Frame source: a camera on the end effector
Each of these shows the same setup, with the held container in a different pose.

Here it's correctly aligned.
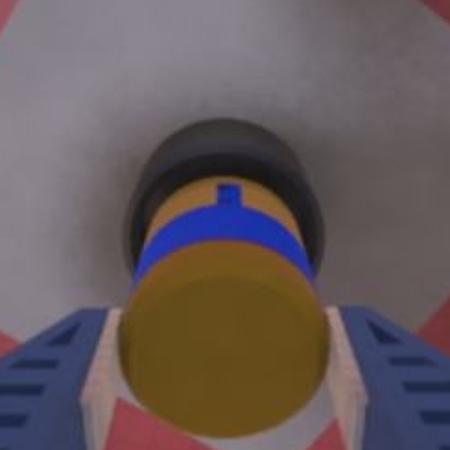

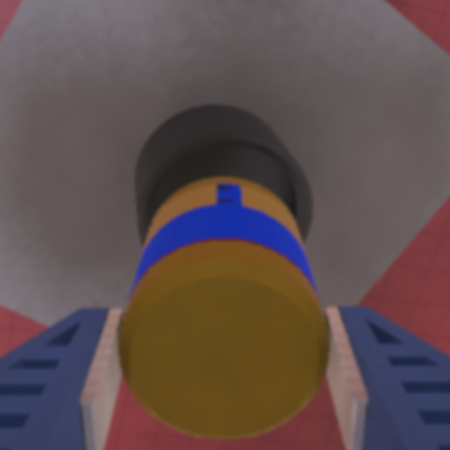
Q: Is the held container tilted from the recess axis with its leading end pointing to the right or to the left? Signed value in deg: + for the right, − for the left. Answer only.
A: 7

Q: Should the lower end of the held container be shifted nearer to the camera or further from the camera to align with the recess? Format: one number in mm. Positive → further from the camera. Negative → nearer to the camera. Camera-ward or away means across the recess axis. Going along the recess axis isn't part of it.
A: 4.8

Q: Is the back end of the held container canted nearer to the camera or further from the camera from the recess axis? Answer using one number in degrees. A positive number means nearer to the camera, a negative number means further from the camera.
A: 7
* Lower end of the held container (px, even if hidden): (223, 246)
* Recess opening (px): (227, 218)
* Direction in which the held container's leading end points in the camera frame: [-0.01, -0.37, 0.93]

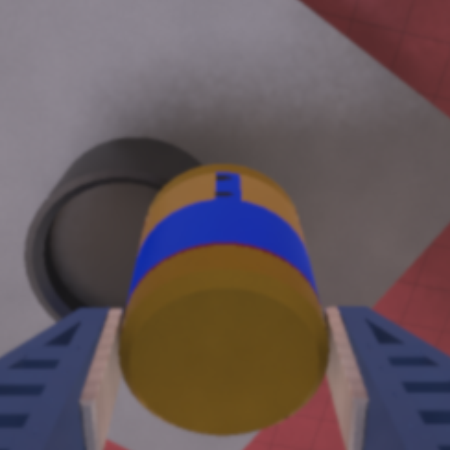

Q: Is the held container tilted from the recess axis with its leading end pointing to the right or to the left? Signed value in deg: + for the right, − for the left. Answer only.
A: -1

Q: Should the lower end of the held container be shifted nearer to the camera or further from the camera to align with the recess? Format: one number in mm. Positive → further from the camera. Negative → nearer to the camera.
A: 12.5

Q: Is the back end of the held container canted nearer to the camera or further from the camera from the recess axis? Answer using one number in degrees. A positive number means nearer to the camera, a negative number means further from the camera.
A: -5
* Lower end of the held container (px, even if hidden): (222, 231)
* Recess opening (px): (126, 265)
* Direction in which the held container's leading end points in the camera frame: [-0.02, -0.47, 0.88]

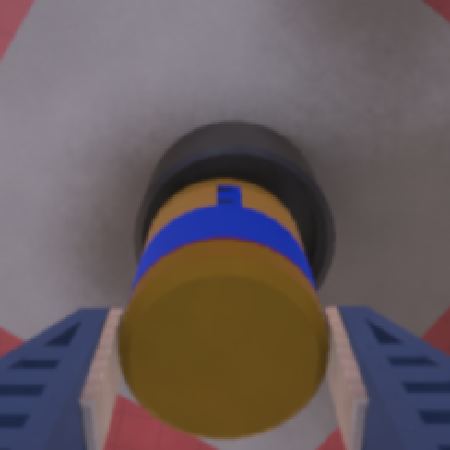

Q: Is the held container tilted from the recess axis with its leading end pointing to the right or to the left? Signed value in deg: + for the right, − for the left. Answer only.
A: 0

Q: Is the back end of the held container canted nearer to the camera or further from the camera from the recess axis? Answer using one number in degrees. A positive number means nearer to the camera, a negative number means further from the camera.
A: 0
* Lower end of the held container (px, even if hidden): (223, 249)
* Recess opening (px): (234, 244)
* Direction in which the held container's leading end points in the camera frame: [-0.01, -0.36, 0.93]
